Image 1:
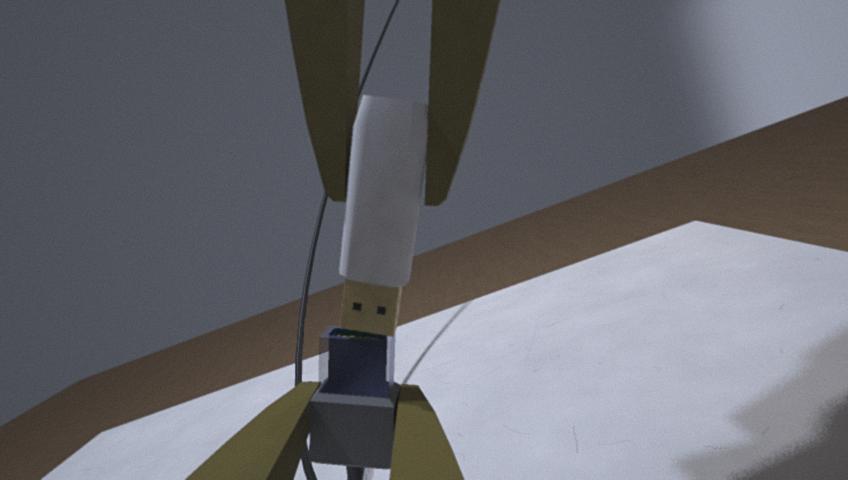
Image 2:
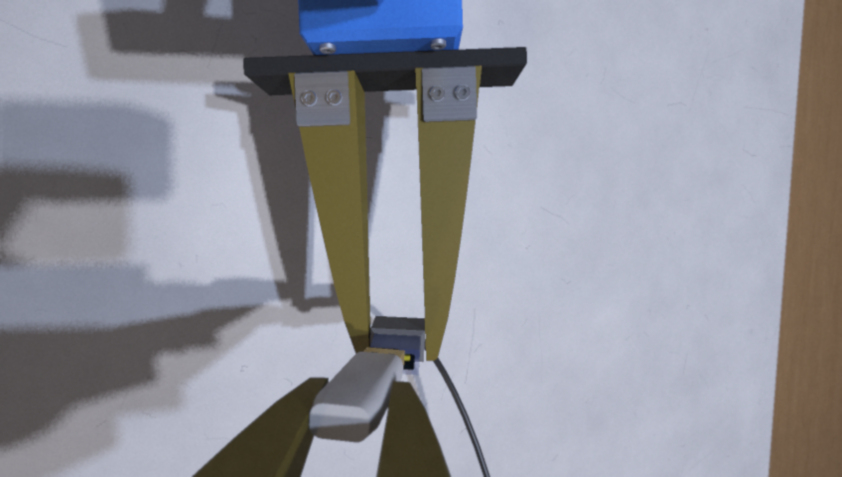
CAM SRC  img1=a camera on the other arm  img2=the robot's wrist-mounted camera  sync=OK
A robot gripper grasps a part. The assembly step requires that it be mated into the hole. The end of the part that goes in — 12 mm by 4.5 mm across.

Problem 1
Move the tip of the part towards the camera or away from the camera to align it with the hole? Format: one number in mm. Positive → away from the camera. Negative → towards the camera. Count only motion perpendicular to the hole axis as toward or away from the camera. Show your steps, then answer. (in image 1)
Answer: Image 1: tip at (368, 328), hole at (358, 333)
Image 2: tip at (385, 355), hole at (394, 361)
Let g be the gap along the axis, d the offset away from image 1's camera, and s the offset to the right in image 1
s ≈ 2.2 mm
In image 1 it looks 1.0 mm out along the axis: 0.95 g + 0.33 d = 1.0
In image 2 it looks -1.1 mm out along the axis: 0.39 g + 0.87 d + 0.31 s = -1.1
Solving: g = 2.1 mm, d = -3.0 mm
So: 3.0

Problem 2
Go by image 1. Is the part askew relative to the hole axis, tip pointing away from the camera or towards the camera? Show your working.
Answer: If it were straight, the part would be seen about 72° from end-on
It's seen about 65° from end-on
Its back end leans 72 - 65 = 7° towards the camera, so its tip points away from the camera
So: away

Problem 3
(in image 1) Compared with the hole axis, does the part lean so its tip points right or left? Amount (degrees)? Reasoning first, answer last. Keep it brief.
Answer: Tip at (368, 328)
30 mm back along its center line: (384, 195)
If it were straight, that would be at (372, 192)
The difference has a component of 12.0 px right
At about 4.78 px/mm, that's 12.0 / 4.78 = 2.5 mm
Its back end leans asin(2.5 / 30) = 5° that way, so its tip points left
So: left, 5°

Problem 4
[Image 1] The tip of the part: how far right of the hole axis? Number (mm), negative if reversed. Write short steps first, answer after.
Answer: Tip at (368, 328), hole at (358, 333)
Gap along the axis ≈ 2.1 mm
Pushed straight in, it lands at (368, 337)
Its miss has a component of 9.9 px right
Scale that way ≈ 4.47 px/mm
Offset = 9.9 / 4.47 = 2.2 mm
So: 2.2
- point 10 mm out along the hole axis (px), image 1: (359, 290)
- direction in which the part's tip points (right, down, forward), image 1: [-0.14, 0.96, 0.23]
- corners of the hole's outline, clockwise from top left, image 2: (374, 352), (415, 354), (414, 370), (374, 368)
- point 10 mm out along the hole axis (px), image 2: (392, 374)
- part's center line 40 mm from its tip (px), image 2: (351, 405)
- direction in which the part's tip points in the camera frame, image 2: [0.11, -0.02, 0.99]
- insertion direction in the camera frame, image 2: [0.01, -0.13, 0.99]
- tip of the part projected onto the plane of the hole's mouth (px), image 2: (386, 353)
